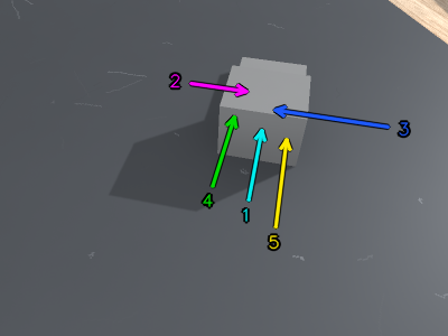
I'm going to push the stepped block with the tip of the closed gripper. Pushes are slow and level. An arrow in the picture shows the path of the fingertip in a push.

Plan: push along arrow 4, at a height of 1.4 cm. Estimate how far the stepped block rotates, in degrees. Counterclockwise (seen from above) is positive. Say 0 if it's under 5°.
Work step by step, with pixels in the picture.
The push goes from (212, 186) to (234, 117).
In the picture, it goes mostly up.
The center of mass is at (265, 106).
The push's line passes left of the center of mass.
Pushing up, left of the center of mass, turns it clockwise.
Answer: -16
